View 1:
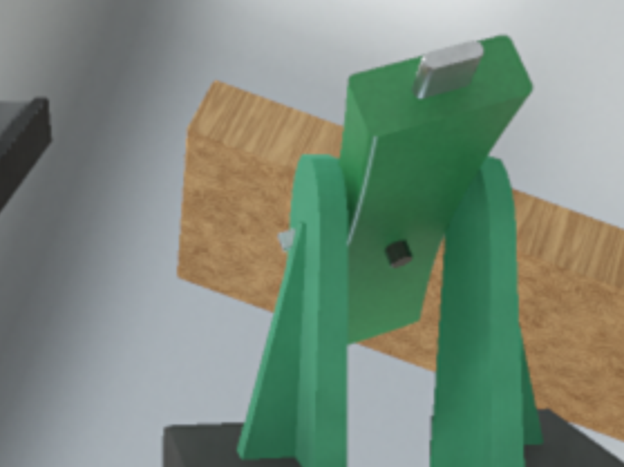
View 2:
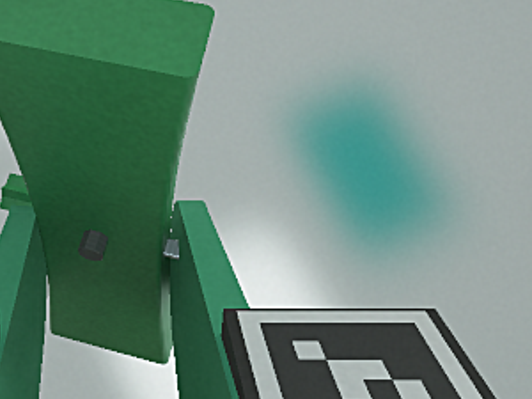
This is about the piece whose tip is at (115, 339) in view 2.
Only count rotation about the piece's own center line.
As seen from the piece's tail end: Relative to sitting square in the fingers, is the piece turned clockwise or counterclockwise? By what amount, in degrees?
clockwise, 16°
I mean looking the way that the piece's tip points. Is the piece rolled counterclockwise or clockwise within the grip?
clockwise
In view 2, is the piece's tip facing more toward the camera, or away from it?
away
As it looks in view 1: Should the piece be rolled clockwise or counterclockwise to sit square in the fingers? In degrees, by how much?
clockwise, 16°
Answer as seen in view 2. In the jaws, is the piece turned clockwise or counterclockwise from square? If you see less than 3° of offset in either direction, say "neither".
clockwise
